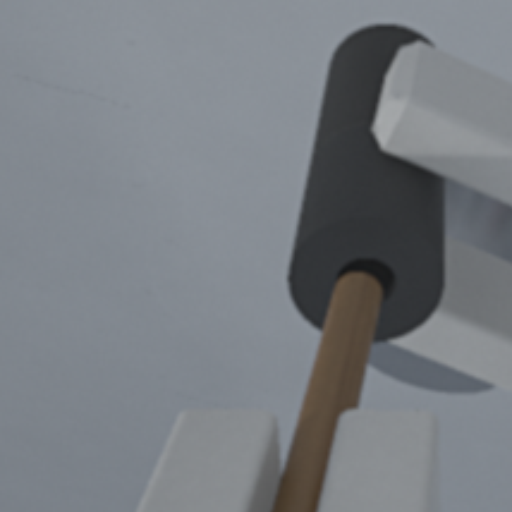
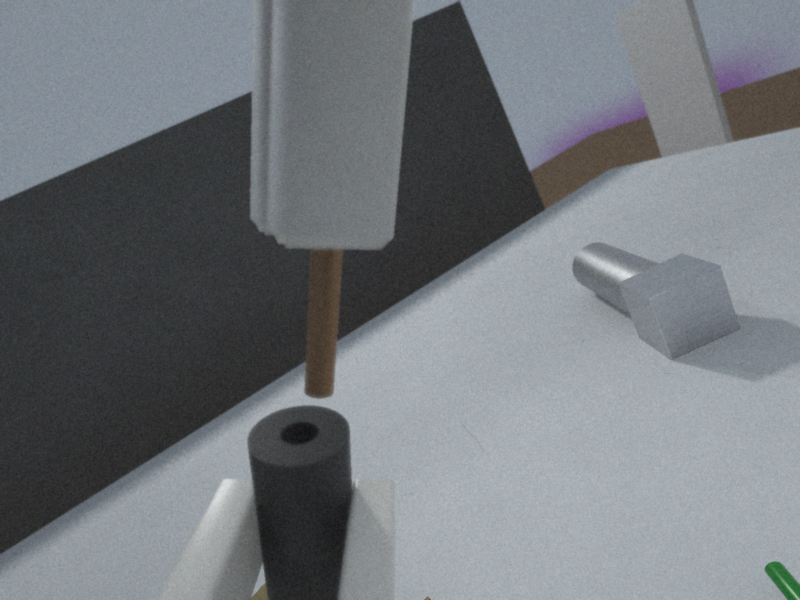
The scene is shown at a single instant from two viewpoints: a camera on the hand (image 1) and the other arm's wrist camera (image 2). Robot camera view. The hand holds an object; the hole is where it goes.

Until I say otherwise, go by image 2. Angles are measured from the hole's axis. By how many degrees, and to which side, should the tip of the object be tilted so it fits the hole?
6.4° to the right

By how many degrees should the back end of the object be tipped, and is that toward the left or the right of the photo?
6.4°, toward the left.

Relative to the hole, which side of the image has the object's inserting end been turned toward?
Left

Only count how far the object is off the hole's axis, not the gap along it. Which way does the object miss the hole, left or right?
right

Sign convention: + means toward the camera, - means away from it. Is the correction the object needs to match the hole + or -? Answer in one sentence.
The correction is +.

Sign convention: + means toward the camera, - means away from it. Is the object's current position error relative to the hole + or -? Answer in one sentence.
The error is -.

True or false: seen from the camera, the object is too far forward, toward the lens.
False

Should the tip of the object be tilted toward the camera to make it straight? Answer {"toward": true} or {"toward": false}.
{"toward": false}

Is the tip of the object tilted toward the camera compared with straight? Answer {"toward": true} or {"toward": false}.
{"toward": true}

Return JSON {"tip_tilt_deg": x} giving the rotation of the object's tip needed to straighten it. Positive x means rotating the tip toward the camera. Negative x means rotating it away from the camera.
{"tip_tilt_deg": -5.1}
